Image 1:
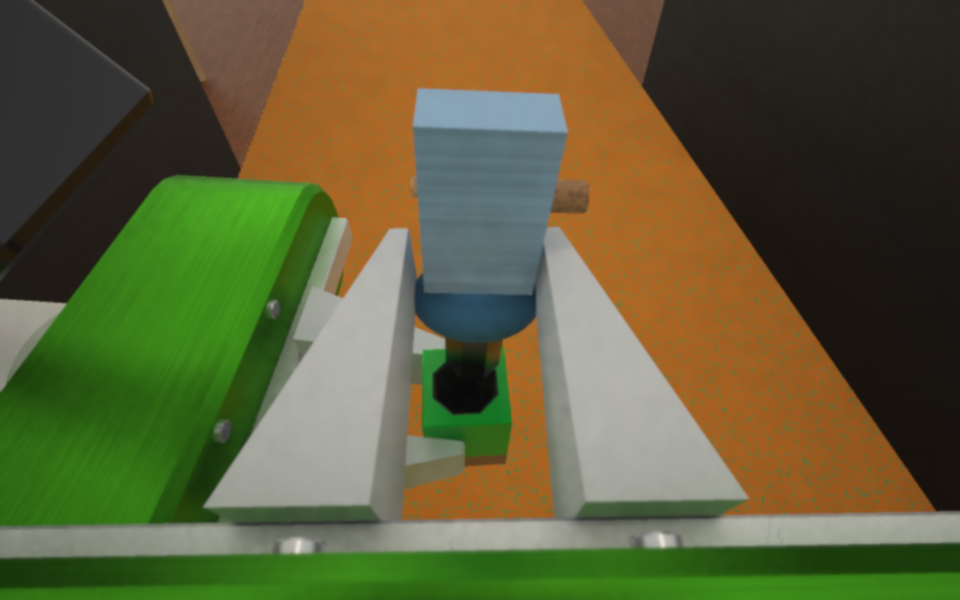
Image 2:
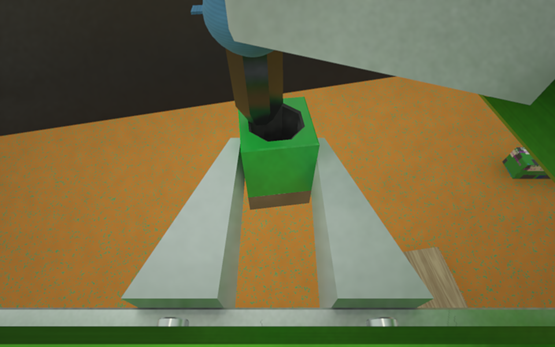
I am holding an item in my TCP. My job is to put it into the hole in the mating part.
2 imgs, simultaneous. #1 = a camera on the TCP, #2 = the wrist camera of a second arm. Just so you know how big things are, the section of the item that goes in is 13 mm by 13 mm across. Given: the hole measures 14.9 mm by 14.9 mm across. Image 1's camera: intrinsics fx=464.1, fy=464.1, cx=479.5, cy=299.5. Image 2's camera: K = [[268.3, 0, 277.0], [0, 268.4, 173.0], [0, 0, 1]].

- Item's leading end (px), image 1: (471, 368)
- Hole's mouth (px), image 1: (465, 383)
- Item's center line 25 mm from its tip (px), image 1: (475, 309)
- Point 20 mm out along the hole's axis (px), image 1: (463, 341)
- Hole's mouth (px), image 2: (275, 121)
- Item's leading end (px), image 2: (260, 117)
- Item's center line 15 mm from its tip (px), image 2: (256, 70)
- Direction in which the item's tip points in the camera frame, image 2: [0.02, 0.64, 0.77]
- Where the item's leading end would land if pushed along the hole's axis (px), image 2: (260, 118)
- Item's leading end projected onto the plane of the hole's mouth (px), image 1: (471, 368)

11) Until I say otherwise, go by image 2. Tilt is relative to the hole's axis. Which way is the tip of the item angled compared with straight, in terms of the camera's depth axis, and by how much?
Toward the camera, 2.3°

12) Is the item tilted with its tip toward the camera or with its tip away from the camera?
It's tilted 2.3° with its tip toward the camera.

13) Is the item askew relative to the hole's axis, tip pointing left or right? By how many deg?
1.4 degrees right

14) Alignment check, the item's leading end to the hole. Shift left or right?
Right

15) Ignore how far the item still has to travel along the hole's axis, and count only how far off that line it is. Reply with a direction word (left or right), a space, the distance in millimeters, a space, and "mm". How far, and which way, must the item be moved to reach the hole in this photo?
right 4.4 mm

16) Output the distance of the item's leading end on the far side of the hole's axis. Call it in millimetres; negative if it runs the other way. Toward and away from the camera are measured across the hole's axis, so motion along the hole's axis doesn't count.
1.4

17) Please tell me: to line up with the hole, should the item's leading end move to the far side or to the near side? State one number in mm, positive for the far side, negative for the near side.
-1.4

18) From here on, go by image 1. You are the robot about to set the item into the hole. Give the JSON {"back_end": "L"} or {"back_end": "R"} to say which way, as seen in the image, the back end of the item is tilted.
{"back_end": "R"}

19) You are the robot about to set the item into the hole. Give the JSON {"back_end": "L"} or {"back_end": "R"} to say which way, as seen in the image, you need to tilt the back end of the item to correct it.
{"back_end": "L"}

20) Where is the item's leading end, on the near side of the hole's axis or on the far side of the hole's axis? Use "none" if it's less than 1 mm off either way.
Far side

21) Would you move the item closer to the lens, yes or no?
Yes
